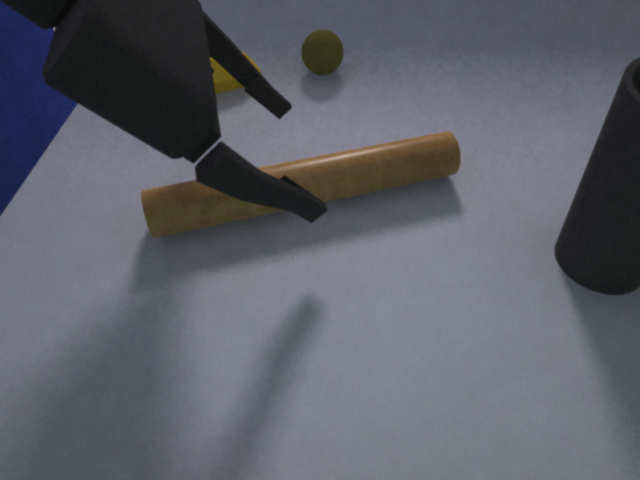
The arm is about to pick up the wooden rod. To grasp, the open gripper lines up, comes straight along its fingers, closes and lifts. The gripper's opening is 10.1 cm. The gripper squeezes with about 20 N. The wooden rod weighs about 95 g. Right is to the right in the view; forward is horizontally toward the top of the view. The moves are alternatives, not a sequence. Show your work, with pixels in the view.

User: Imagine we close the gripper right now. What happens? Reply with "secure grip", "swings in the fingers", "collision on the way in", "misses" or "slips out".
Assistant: Open fingertips: [285, 113] and [317, 209]
Their height above the table: 3.1 cm
Way in: clear.
The fingers overlap it by 0.6 cm from their tips.
They meet a corner or a slope.
That's too steep for friction to hold.
Answer: slips out

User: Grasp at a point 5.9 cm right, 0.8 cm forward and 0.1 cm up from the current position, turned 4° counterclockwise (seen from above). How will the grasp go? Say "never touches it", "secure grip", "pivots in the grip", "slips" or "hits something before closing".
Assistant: Open fingertips: [362, 106] and [421, 197]
Their height above the table: 3.2 cm
Way in: clear.
The fingers overlap it by 0.4 cm from their tips.
They meet a corner or a slope.
That's too steep for friction to hold.
Answer: slips

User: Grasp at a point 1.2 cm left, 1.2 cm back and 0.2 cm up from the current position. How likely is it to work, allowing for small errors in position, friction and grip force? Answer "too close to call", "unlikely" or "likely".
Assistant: Open fingertips: [268, 120] and [296, 221]
Their height above the table: 3.3 cm
Way in: clear.
The fingers overlap it by 0.3 cm from their tips.
They meet a corner or a slope.
That's too steep for friction to hold.
Answer: unlikely

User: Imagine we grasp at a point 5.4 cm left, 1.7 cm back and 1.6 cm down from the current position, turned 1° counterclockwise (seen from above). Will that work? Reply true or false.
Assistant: Open fingertips: [211, 146] and [228, 249]
Their height above the table: 1.5 cm
Way in: clear.
The fingers overlap it by 2.6 cm from their tips.
Width at the pads: 3.0 cm
Once gripped, the pads press on it head-on.
Weight: about 95 g
Center of mass: [307, 181]
The pads can hold that.
Answer: true

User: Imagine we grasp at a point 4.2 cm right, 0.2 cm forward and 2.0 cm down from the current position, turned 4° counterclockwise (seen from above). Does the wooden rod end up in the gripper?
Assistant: Open fingertips: [339, 134] and [390, 227]
Their height above the table: 1.1 cm
Way in: clear.
The fingers overlap it by 3.2 cm from their tips.
Width at the pads: 3.1 cm
Once gripped, the pads press on it head-on.
Weight: about 95 g
Center of mass: [307, 181]
The pads can hold that.
Answer: Yes

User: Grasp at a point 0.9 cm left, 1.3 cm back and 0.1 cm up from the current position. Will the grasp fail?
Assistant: Open fingertips: [272, 123] and [301, 224]
Their height above the table: 3.2 cm
Way in: clear.
The fingers overlap it by 0.4 cm from their tips.
They meet a corner or a slope.
That's too steep for friction to hold.
Answer: Yes.
